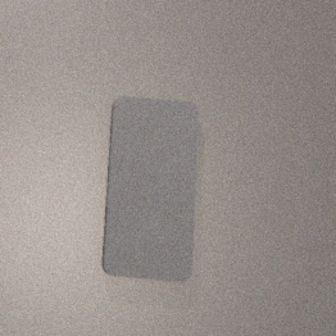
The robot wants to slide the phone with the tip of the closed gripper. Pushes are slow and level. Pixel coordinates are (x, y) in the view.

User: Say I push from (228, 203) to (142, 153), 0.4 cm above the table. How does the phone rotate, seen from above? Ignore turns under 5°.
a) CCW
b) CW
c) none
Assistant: a

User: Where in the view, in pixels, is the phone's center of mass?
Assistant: (150, 187)

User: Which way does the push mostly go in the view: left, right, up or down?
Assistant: left
